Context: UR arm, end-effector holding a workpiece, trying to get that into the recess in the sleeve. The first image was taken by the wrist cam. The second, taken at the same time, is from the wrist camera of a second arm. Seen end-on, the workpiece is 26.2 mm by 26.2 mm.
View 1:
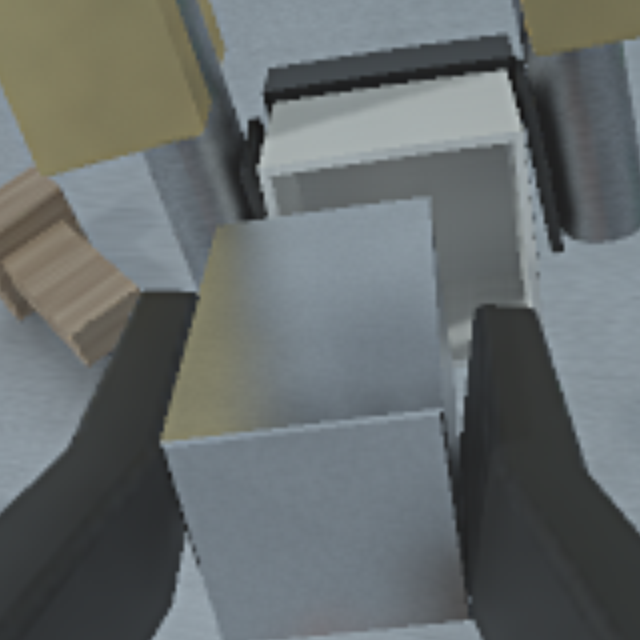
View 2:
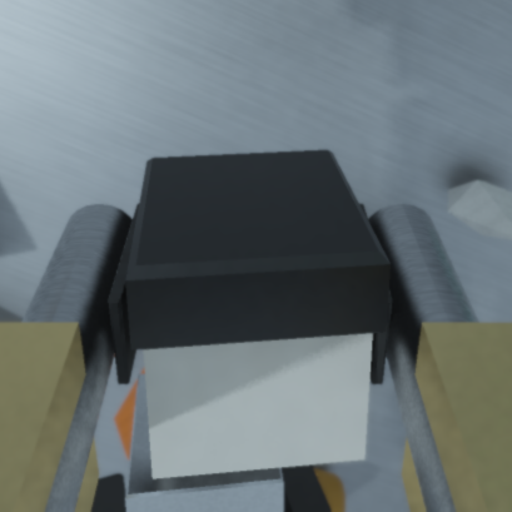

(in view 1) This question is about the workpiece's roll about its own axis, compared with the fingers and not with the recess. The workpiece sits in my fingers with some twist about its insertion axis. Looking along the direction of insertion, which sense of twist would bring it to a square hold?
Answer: Clockwise
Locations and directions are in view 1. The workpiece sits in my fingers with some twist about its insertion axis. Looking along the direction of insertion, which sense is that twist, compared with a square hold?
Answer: Counterclockwise
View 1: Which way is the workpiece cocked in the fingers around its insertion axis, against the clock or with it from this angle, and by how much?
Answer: Against the clock, 11°
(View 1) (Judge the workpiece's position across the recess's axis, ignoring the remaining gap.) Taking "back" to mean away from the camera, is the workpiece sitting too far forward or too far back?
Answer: too far back
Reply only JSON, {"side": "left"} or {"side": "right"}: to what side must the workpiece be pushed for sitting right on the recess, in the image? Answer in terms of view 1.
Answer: {"side": "right"}
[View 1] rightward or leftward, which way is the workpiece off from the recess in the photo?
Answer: leftward
